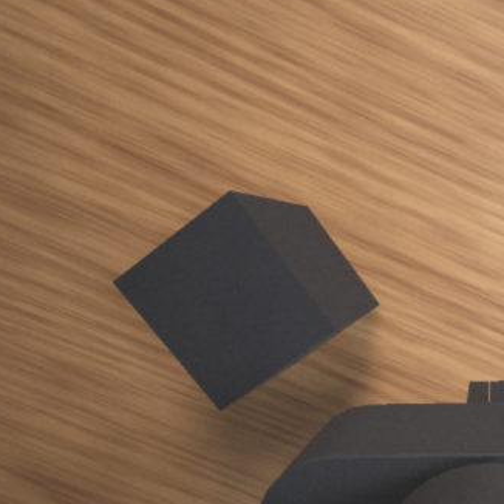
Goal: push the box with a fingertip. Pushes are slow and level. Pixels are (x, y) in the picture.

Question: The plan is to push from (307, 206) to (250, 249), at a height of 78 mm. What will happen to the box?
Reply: It slides, and turns counterclockwise by about 10° (seen from above).

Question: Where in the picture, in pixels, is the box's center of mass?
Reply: (269, 295)
